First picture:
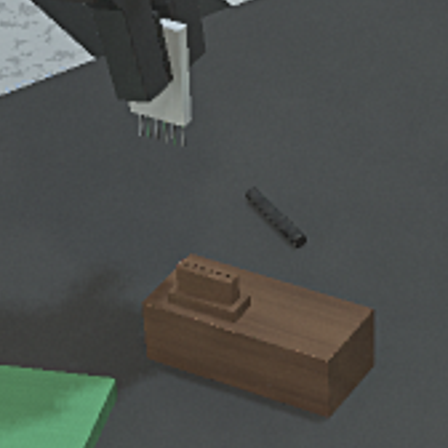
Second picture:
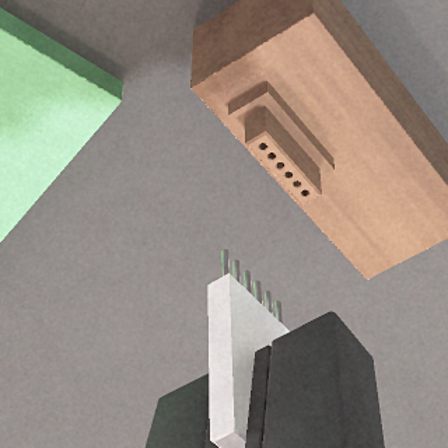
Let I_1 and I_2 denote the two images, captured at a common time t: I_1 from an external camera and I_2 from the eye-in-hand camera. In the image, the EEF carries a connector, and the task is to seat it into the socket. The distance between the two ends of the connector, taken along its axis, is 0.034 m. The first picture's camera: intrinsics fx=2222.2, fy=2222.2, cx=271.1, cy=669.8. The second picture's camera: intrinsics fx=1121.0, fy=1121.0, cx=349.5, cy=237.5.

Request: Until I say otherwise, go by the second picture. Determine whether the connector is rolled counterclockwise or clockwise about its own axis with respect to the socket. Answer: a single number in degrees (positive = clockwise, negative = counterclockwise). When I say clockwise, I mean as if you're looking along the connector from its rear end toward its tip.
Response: 0
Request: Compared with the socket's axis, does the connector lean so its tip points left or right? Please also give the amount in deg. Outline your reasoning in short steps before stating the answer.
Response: Tip at (252, 277)
10 mm back along its center line: (255, 328)
If it were straight, that would be at (253, 329)
The difference has a component of 1.9 px right
At about 7.39 px/mm, that's 1.9 / 7.39 = 0.3 mm
Its rear end leans asin(0.3 / 10) = 2° that way, so its tip points left
Answer: left, 2°
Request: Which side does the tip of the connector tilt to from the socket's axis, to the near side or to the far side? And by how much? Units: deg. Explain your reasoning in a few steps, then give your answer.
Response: If it were straight, the connector would be seen about 44° from end-on
It's seen about 43° from end-on
Its rear end leans 44 - 43 = 1° to the near side, so its tip points to the far side
Answer: far side, 1°
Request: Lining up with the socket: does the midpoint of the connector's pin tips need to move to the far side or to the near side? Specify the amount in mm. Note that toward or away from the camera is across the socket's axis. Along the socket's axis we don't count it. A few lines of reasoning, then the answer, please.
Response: The second picture: tip at (252, 277), socket at (284, 170)
The first picture: tip at (162, 140), socket at (206, 269)
Let g be the gap along the axis, d the offset away from the second picture's camera, and s the offset to the right in the second picture
s ≈ -5.7 mm
In the second picture it looks 15.0 mm out along the axis: 0.62 g + 0.78 d + 0.02 s = 15.0
In the first picture it looks 33.6 mm out along the axis: 0.82 g - 0.53 d + 0.22 s = 33.6
Solving: g = 36.4 mm, d = -9.5 mm
Answer: far side, 9.5 mm
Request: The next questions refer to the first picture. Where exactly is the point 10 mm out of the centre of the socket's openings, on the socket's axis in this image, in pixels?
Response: (204, 238)
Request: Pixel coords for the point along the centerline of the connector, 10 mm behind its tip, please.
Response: (160, 105)
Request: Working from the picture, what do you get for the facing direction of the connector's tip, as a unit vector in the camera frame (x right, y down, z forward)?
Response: [0.03, 0.72, 0.69]
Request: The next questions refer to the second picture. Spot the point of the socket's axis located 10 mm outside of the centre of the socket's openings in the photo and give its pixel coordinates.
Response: (286, 208)
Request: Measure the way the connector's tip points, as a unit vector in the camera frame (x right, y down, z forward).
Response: [-0.10, -0.65, 0.75]
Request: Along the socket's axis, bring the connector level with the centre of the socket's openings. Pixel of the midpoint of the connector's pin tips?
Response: (249, 126)
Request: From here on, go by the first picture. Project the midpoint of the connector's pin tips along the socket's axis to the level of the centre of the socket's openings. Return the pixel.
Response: (172, 257)
